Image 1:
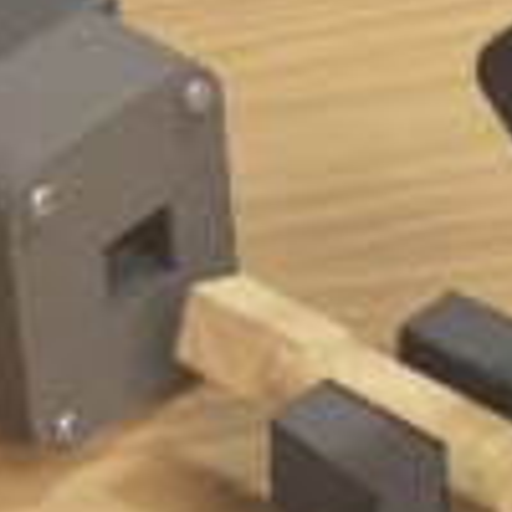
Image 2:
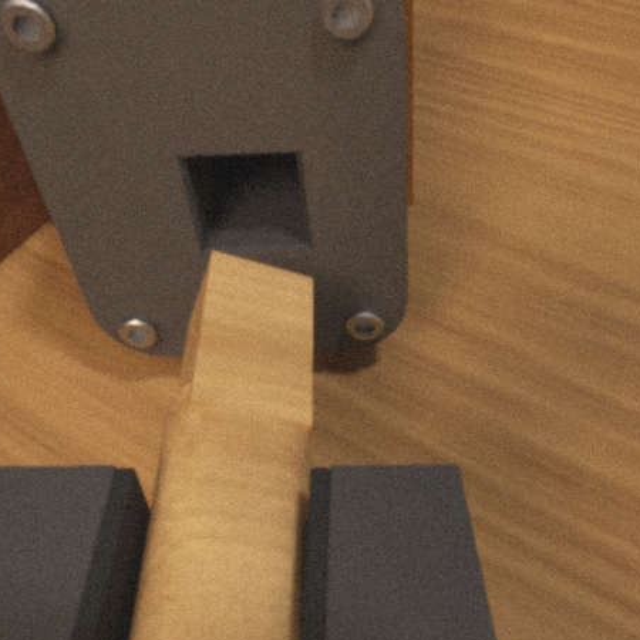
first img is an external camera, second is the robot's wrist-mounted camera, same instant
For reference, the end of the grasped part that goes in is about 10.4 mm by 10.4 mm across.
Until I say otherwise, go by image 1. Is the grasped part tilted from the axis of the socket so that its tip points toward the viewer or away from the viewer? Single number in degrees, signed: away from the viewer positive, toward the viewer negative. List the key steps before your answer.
If it were straight, the grasped part would be seen about 56° from end-on
It's seen about 57° from end-on
Its tail end leans 57 - 56 = 1° away from the viewer, so its tip points toward the viewer
=> -1
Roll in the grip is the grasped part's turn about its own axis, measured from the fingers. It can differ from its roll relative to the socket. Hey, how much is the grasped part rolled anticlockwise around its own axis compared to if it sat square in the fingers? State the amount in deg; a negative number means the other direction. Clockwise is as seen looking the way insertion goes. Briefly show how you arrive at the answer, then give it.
Across its tip, its midline runs from [198, 348] to [214, 281]
Square in the fingers, that would run from [207, 344] to [204, 285]
So it's rolled about 22° clockwise
=> -22
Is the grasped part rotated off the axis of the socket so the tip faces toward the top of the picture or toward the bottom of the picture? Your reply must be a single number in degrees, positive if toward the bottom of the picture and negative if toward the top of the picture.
2
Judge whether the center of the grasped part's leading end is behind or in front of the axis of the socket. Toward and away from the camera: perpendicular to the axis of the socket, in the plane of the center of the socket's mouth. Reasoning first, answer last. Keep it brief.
Image 1: tip at [206, 314], socket at [141, 261]
Image 2: tip at [249, 298], socket at [248, 206]
Let g be the gap along the axis, d the offset away from image 1's camera, and s the offset downward in image 1
s ≈ 1.9 mm
In image 1 it looks 11.0 mm out along the axis: 0.82 g + 0.57 d = 11.0
In image 2 it looks 1.7 mm across the axis (right is positive): 0.82 d - 0.57 s = 1.7
Solving: g = 11.1 mm, d = 3.4 mm
=> Behind
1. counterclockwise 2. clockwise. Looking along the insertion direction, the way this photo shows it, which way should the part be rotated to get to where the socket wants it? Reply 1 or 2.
1
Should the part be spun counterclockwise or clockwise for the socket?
Counterclockwise
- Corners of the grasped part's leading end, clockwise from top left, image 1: [190, 286], [237, 275], [221, 342], [174, 354]
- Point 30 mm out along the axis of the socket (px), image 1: [305, 354]
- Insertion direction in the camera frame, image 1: [-0.76, -0.43, 0.48]
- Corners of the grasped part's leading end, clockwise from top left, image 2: [214, 250], [309, 277], [281, 341], [192, 319]
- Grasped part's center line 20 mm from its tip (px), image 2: [236, 451]
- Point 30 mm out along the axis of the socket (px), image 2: [214, 414]
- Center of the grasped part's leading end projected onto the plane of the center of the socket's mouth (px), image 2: [259, 234]
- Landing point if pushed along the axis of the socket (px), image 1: [146, 280]
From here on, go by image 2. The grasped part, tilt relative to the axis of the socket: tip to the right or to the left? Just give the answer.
Left
